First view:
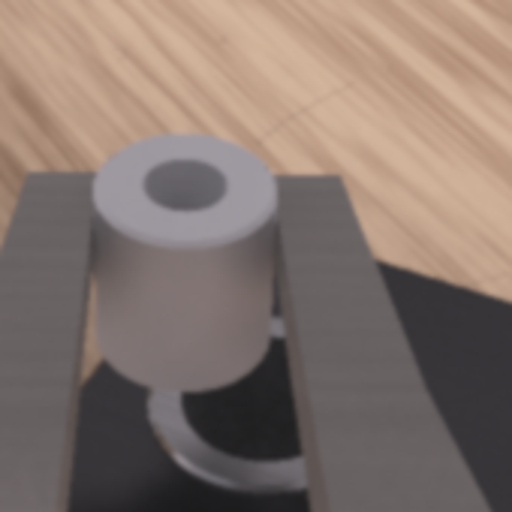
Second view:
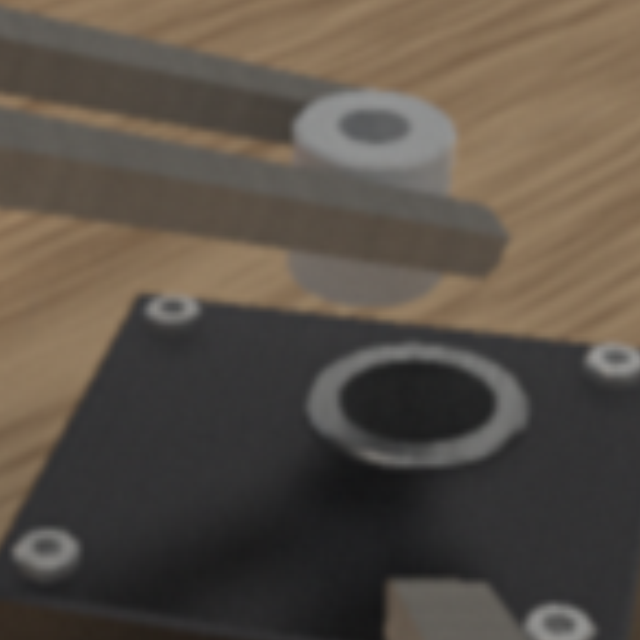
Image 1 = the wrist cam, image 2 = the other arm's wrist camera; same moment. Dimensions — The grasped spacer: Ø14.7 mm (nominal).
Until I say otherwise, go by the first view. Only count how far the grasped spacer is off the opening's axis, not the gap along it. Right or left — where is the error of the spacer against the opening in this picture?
Left
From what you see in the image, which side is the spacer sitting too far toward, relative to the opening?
The left
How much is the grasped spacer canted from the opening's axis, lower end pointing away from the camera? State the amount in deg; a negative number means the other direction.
-1.5
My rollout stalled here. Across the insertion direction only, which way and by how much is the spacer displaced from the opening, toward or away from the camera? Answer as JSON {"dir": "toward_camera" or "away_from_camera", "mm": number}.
{"dir": "toward_camera", "mm": 3.2}
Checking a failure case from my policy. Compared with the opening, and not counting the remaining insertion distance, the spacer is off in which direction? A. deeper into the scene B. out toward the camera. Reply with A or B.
B
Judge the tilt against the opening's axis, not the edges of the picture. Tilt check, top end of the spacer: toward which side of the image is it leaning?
Right
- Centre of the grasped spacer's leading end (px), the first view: x=182, y=329
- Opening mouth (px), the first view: x=265, y=396
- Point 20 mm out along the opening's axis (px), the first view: x=262, y=223
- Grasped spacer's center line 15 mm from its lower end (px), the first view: x=185, y=186
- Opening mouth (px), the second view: x=416, y=400
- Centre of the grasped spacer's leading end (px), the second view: x=365, y=265
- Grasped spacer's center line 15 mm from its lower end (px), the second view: x=374, y=127
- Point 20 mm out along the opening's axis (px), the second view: x=423, y=215
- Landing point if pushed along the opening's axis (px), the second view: x=363, y=367
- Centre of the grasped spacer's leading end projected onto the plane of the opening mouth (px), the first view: x=187, y=425
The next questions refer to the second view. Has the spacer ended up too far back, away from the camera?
Yes
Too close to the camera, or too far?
Too far.
